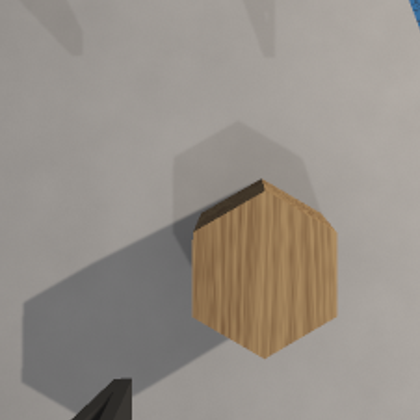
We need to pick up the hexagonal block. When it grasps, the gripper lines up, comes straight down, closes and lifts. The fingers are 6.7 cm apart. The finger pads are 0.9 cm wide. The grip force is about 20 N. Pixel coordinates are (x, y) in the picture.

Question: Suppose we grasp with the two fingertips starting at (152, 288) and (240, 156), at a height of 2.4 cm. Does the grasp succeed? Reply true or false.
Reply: false
